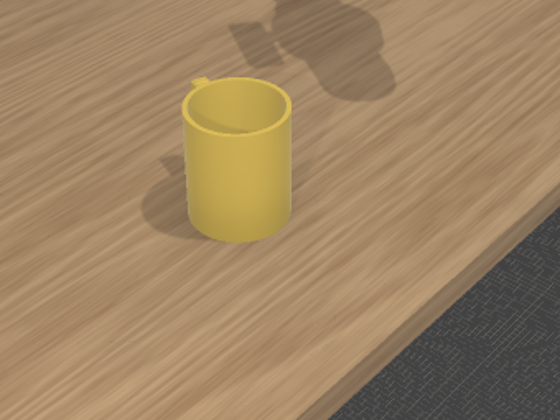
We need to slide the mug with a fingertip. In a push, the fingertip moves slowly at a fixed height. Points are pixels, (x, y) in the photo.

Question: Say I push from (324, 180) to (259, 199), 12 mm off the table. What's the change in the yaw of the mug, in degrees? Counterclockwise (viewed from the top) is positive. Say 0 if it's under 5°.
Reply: -16
